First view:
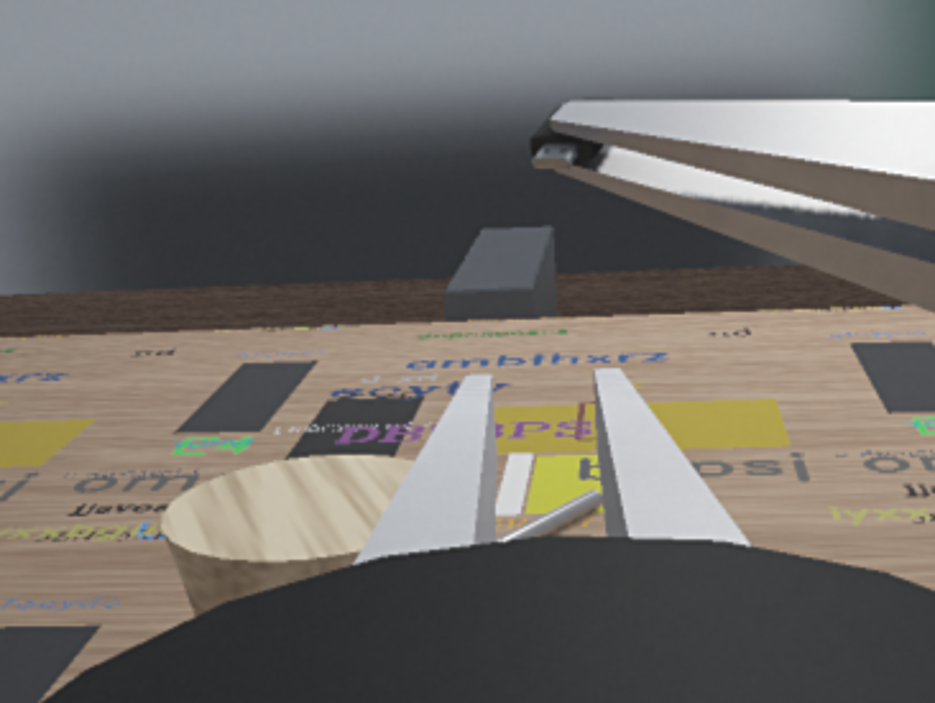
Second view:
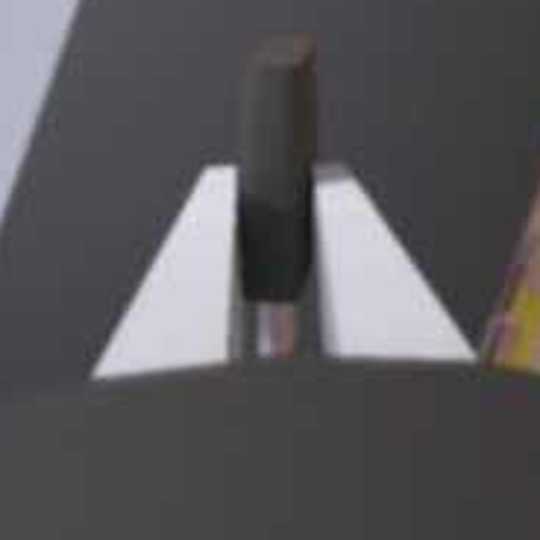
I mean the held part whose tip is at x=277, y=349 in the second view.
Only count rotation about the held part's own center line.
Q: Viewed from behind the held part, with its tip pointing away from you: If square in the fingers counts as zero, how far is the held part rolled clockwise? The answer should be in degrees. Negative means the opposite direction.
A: 8

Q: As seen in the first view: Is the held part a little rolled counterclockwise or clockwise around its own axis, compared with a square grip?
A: counterclockwise

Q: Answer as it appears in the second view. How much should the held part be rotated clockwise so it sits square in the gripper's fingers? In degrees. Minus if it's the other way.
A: -8

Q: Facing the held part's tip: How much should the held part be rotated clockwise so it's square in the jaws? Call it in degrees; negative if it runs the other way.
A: 8
